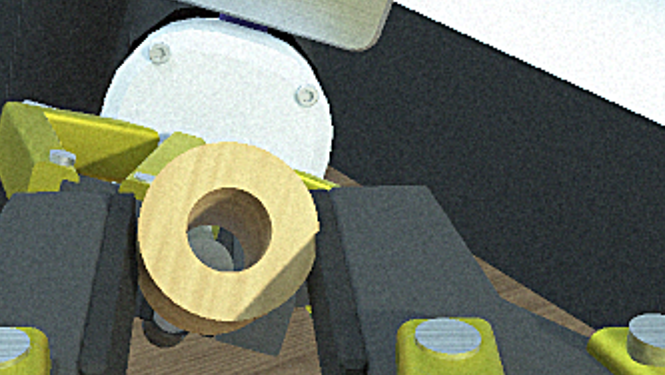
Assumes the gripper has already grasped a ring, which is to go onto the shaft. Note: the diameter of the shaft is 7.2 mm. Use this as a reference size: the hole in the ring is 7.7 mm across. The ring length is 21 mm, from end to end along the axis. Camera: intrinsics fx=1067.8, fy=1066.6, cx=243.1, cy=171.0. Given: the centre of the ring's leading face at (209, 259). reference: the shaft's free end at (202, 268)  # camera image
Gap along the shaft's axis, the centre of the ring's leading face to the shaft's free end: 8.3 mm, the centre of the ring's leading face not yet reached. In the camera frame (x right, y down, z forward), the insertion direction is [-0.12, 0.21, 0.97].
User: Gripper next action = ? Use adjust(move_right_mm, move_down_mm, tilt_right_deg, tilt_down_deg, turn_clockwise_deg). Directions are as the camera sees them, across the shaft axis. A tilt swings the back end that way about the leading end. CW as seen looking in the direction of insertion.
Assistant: adjust(-0.1, 0.0, 0, 0, 0)
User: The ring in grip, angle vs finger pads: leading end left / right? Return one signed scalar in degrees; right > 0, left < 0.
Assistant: -6
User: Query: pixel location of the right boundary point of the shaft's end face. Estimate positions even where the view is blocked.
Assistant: (233, 269)
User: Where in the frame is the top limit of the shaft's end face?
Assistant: (203, 238)
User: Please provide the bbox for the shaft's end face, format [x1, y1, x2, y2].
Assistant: [172, 238, 233, 299]
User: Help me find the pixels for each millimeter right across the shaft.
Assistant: 8.6
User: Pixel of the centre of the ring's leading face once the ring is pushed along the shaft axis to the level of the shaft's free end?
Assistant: (203, 268)
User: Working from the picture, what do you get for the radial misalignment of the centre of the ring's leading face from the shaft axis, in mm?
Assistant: 0.1
